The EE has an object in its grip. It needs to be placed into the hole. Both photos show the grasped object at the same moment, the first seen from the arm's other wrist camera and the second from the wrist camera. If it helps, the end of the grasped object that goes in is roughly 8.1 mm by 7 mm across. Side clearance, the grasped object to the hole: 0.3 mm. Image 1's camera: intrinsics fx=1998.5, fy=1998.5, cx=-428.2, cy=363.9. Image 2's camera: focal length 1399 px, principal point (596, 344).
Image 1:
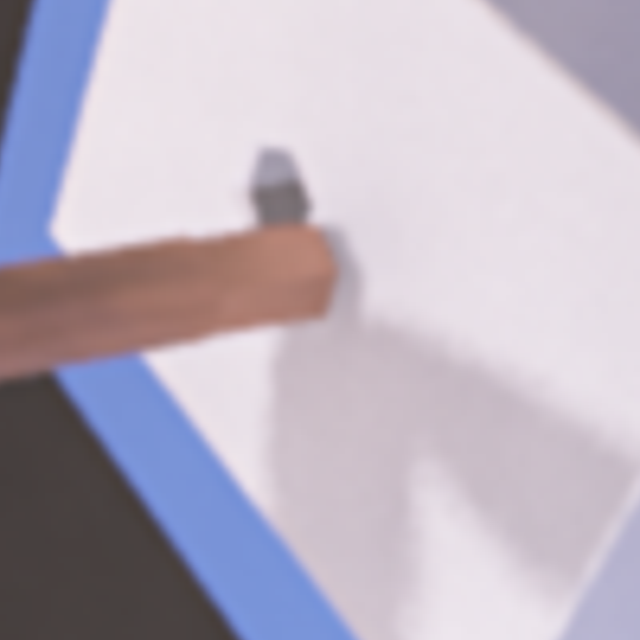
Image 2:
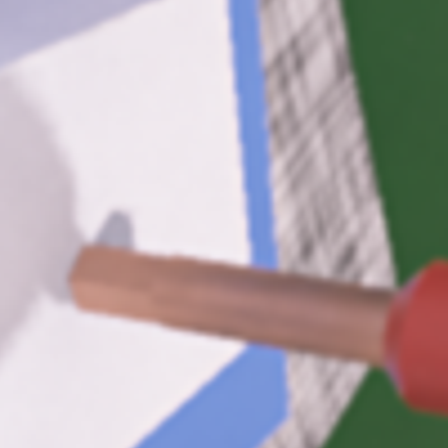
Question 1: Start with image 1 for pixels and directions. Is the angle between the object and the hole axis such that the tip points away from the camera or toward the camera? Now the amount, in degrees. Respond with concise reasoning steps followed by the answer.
If it were straight, the object would be seen about 55° from end-on
It's seen about 57° from end-on
Its tail end leans 57 - 55 = 2° away from the camera, so its tip points toward the camera
=> toward, 2°
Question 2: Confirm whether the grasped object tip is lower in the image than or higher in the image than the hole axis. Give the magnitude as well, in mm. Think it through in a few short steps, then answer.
Tip at (311, 268), hole at (270, 197)
Gap along the axis ≈ 1.5 mm
Pushed straight in, it lands at (328, 265)
Its miss has a component of 76.8 px down in the image
Scale that way ≈ 13.26 px/mm
Offset = 76.8 / 13.26 = 5.8 mm
=> lower, 5.8 mm
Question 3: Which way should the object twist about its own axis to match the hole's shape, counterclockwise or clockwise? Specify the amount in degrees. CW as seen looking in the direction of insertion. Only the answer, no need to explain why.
clockwise, 7°
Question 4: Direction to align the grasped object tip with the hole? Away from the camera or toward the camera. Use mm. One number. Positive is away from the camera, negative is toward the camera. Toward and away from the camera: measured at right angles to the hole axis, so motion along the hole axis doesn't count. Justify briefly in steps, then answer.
Image 1: tip at (311, 268), hole at (270, 197)
Image 2: tip at (87, 276), hole at (120, 246)
Let g be the gap along the axis, d the offset away from image 1's camera, and s the offset downward in image 1
s ≈ 5.8 mm
In image 1 it looks -2.0 mm out along the axis: 0.83 g + 0.56 d - 0.01 s = -2.0
In image 2 it looks 3.8 mm across the axis (down is positive): -0.97 d - 0.26 s = 3.8
Solving: g = 1.4 mm, d = -5.5 mm
=> 5.5
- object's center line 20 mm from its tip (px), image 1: (65, 310)
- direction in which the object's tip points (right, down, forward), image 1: [0.96, -0.16, 0.22]
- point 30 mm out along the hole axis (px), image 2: (366, 293)
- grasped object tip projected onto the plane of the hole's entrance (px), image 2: (75, 274)
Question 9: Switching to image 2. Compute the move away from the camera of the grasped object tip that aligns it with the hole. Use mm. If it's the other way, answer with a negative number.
7.0
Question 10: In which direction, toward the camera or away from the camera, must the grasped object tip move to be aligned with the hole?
away
